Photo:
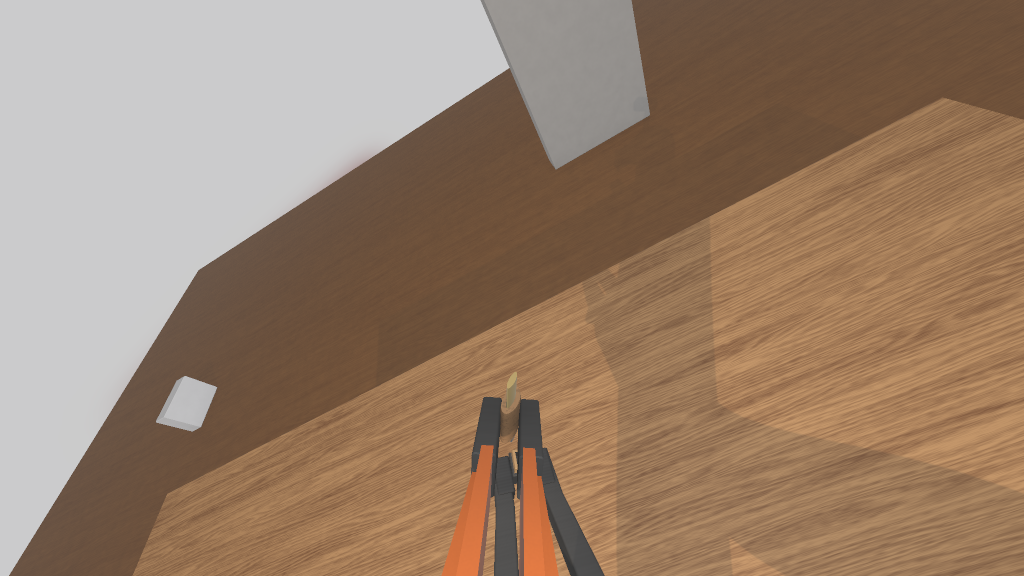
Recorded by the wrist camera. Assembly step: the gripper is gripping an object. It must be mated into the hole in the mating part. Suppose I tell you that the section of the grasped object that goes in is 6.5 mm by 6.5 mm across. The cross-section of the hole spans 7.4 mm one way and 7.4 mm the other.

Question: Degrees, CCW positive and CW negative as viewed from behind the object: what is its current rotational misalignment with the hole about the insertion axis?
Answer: -35.1°
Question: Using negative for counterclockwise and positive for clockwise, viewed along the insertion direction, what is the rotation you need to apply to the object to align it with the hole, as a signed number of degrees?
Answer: -35.1°
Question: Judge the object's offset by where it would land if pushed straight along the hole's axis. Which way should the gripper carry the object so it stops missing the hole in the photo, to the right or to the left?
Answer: It should carry it to the right.
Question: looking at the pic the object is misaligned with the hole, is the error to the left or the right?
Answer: to the left
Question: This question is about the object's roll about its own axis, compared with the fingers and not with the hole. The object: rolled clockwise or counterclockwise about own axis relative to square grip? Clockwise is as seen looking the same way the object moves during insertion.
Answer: clockwise
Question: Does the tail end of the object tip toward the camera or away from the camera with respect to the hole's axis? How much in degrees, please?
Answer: 0.0 degrees
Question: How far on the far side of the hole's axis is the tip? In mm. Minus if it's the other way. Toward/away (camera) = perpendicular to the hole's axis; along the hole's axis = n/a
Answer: 2.5
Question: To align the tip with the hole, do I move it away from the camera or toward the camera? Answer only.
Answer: toward
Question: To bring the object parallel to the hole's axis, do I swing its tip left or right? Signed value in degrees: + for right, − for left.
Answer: 0.0
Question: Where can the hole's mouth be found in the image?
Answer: [522, 457]
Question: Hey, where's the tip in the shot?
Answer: [508, 434]
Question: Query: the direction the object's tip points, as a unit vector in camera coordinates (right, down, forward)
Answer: [-0.03, 0.71, 0.70]
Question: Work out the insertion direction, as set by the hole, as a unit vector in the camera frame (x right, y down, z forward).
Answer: [-0.03, 0.71, 0.70]
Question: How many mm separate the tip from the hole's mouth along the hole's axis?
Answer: 24.1 mm
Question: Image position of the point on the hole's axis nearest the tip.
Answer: [524, 441]
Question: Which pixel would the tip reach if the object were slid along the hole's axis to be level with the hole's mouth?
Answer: [508, 451]
